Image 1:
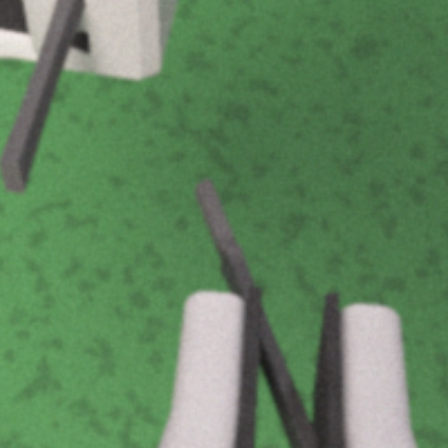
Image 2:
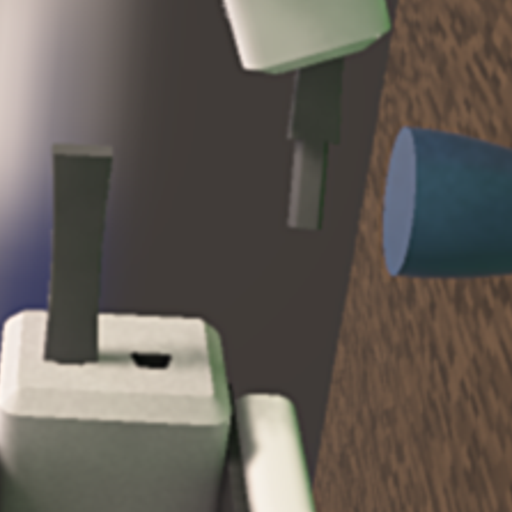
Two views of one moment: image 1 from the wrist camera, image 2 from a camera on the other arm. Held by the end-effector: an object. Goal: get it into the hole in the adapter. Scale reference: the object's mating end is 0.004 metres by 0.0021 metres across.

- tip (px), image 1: (202, 187)
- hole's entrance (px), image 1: (79, 41)
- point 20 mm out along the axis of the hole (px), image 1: (37, 171)
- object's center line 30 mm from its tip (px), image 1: (284, 394)
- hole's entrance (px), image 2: (151, 360)
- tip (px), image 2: (305, 228)
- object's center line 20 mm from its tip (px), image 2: (319, 66)
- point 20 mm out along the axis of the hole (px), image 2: (166, 208)
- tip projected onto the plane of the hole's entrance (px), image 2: (297, 277)
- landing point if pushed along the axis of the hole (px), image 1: (211, 142)
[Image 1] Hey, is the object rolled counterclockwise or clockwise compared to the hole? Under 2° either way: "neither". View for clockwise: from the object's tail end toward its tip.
clockwise
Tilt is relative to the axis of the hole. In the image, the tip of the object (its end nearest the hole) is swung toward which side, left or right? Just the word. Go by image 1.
left
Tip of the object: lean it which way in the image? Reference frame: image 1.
Right
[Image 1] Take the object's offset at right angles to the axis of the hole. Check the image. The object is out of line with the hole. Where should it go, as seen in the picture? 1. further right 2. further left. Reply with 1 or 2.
2
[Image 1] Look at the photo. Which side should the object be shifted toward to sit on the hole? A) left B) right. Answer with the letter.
A
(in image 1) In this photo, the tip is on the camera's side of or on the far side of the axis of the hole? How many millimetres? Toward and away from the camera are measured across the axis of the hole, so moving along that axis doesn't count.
far side, 15.6 mm
